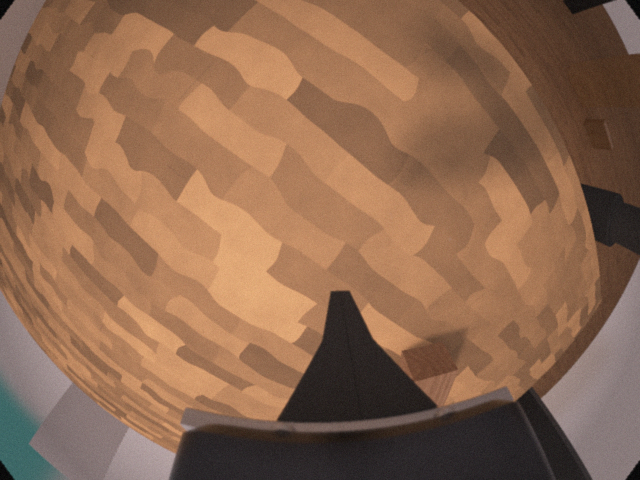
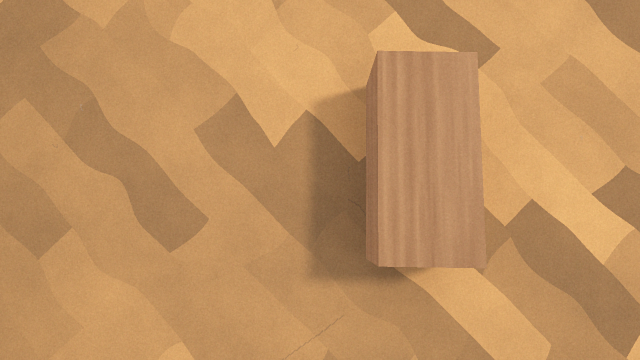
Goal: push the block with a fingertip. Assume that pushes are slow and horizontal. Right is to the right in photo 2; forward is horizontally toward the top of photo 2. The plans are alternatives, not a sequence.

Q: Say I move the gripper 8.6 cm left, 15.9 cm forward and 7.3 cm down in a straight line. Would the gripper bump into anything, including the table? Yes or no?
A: Yes

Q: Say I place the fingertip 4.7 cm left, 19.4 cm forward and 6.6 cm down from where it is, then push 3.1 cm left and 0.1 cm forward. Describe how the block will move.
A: It slides along with almost no turn.

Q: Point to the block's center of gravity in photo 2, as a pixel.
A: (417, 163)
